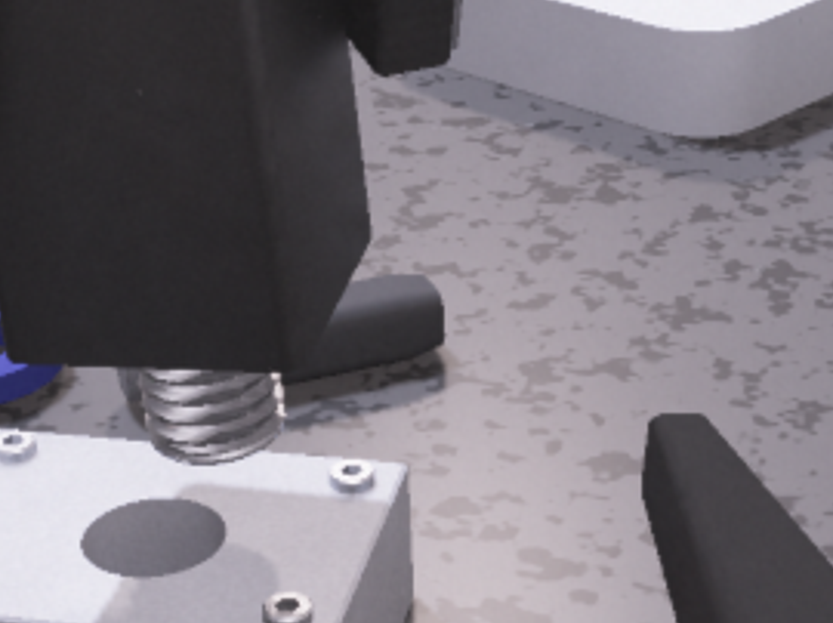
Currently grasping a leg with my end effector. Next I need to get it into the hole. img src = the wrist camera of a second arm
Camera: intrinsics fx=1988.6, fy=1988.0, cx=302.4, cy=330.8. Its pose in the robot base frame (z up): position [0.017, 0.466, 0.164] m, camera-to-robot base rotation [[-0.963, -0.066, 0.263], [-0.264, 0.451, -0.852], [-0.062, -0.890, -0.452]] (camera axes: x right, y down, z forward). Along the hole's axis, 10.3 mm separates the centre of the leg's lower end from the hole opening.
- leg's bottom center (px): (217, 431)
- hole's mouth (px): (153, 536)
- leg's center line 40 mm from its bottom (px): (166, 103)
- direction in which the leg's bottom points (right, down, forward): [0.11, 0.88, 0.47]
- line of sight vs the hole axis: 58°
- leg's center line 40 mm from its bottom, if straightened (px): (185, 99)
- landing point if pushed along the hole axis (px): (224, 508)
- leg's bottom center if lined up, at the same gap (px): (144, 458)

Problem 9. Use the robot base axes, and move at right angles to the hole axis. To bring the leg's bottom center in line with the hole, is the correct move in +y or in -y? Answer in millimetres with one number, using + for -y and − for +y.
-7.0

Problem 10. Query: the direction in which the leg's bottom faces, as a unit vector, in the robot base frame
[-0.04, -0.03, -1.00]

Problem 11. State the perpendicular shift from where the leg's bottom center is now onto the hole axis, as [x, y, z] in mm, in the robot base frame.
[6.3, 7.0, 0.0]

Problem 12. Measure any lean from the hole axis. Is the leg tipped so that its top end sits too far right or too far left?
left

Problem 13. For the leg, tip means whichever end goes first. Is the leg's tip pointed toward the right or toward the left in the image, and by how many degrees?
Toward the right, 3°

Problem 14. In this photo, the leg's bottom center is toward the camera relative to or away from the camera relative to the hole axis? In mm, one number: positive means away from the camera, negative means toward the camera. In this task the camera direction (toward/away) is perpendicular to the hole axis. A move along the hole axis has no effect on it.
+4.3

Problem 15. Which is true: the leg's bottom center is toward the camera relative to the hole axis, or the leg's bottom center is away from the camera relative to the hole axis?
away

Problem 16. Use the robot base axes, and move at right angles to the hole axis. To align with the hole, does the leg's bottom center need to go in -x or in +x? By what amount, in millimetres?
+x, 6.3 mm
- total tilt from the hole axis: 3°
